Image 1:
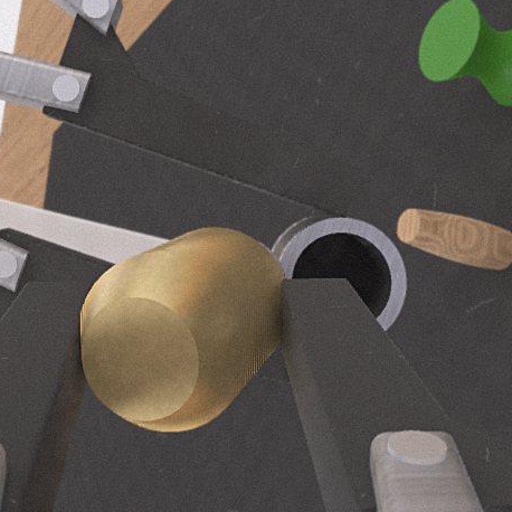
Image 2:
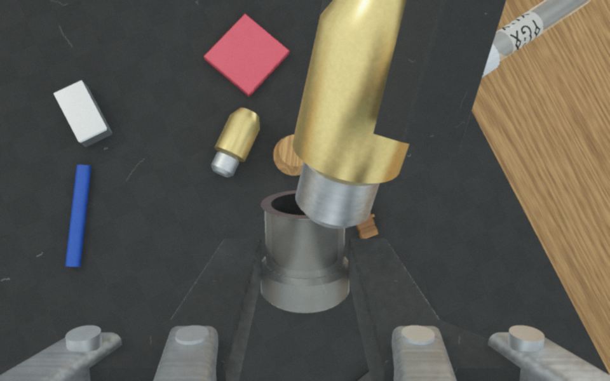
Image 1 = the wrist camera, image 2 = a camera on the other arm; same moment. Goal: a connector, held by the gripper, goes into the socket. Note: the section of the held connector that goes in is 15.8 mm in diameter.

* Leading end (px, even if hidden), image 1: (241, 282)
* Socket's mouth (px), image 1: (341, 282)
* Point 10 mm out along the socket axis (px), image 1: (350, 286)
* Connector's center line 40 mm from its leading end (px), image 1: (155, 347)
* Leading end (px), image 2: (329, 213)
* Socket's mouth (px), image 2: (304, 203)
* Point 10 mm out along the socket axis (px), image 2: (304, 163)
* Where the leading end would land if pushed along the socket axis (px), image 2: (329, 227)
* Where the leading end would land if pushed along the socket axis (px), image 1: (241, 281)
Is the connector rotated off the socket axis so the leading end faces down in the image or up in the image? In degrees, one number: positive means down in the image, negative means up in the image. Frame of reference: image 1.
-7
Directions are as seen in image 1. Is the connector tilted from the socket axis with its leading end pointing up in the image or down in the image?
Up
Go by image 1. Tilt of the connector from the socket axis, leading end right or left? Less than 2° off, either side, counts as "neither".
Right
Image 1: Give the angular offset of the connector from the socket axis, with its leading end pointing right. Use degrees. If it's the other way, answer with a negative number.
16
